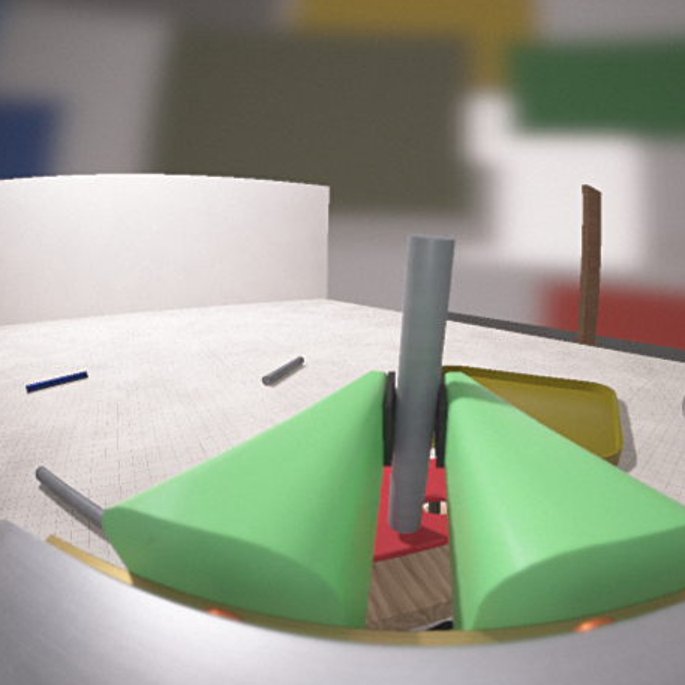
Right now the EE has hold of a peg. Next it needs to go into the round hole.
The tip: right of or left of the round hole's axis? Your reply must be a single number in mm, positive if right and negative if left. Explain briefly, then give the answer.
Tip at (404, 521), round hole at (437, 503)
Gap along the axis ≈ 3.3 mm
Pushed straight in, it lands at (404, 530)
Its miss has a component of 32.3 px left
Scale that way ≈ 3.42 px/mm
Offset = 32.3 / 3.42 = 9.4 mm
So: -9.4
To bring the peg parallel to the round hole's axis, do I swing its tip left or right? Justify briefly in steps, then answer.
Tip at (404, 521)
50 mm back along its center line: (420, 356)
If it were straight, that would be at (407, 345)
The difference has a component of 15.0 px right
At about 4.57 px/mm, that's 15.0 / 4.57 = 3.3 mm
Its back end leans asin(3.3 / 50) = 4° that way, so its tip points left
So: right
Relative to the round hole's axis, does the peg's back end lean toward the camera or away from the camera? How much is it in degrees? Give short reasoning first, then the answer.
If it were straight, the peg would be seen about 51° from end-on
It's seen about 43° from end-on
Its back end leans 51 - 43 = 8° toward the camera, so its tip points away from the camera
So: toward, 8°
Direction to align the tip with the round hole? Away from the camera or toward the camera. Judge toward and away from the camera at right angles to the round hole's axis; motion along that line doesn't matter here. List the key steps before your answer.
Tip at (404, 521), round hole at (437, 503)
Gap along the axis ≈ 3.3 mm
Pushed straight in, it lands at (404, 530)
Its miss has a component of 27.9 px toward the camera
Scale that way ≈ 2.03 px/mm
Offset = 27.9 / 2.03 = 13.7 mm
So: away
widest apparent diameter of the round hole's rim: 31 px
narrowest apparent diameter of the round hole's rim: 18 px
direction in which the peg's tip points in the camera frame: [-0.08, 0.95, 0.29]
